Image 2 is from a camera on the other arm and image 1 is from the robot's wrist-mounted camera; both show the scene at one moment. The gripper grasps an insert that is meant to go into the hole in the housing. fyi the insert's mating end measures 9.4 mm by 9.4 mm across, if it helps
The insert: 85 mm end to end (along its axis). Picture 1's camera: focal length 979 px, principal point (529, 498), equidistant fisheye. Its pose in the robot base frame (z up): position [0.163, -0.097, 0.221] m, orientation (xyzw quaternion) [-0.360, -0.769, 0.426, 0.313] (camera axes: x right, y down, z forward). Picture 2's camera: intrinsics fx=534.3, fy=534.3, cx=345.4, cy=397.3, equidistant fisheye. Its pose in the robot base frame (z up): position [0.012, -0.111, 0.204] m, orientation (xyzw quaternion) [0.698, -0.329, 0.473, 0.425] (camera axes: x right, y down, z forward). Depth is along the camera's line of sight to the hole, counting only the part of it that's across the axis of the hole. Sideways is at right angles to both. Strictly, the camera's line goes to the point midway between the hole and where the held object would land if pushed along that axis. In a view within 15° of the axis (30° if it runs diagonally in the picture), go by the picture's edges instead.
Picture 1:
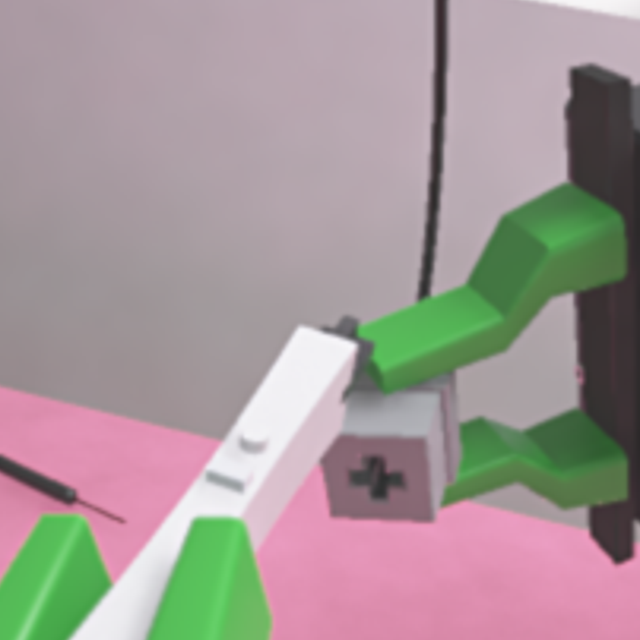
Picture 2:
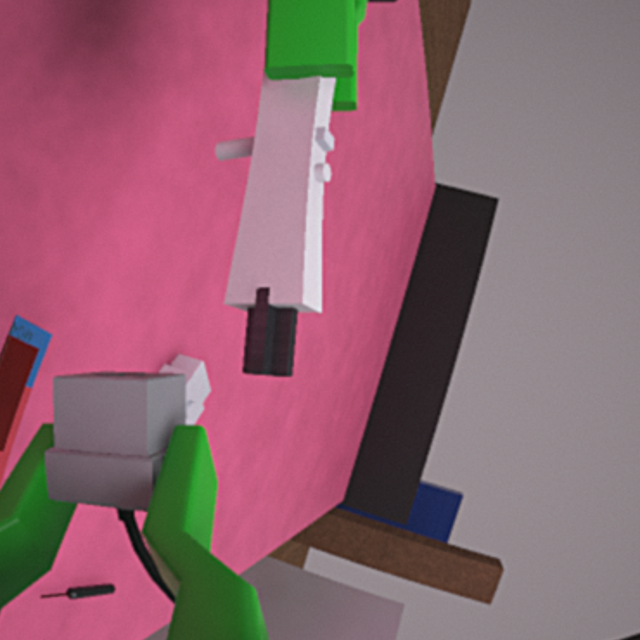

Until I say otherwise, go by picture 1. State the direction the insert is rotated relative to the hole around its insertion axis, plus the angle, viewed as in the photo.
clockwise, 16°

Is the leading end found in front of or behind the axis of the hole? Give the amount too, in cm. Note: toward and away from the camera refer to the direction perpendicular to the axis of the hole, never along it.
In front, 2.7 cm

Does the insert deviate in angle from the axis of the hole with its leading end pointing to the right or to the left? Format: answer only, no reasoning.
Right

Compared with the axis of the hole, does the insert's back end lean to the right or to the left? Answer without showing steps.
Left

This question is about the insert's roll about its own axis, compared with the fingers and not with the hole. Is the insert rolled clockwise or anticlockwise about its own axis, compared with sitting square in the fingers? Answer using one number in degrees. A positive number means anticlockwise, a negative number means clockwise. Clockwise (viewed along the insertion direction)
-16
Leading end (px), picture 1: (348, 340)
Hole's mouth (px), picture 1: (376, 480)
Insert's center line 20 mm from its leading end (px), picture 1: (304, 403)
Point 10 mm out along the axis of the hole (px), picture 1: (364, 515)
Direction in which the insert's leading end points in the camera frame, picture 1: [0.18, -0.60, 0.78]
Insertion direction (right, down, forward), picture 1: [0.08, -0.63, 0.77]
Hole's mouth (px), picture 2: (122, 374)
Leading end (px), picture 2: (267, 375)
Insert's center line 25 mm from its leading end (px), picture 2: (278, 247)
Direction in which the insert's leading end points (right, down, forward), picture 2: [-0.08, 1.00, 0.00]
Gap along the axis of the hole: 0.1 cm
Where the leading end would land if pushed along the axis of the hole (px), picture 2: (267, 378)
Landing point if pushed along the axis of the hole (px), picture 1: (349, 338)

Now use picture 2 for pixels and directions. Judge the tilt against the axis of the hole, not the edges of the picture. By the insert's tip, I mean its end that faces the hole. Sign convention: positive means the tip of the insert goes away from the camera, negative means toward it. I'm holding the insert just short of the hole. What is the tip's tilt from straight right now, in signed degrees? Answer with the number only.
-5
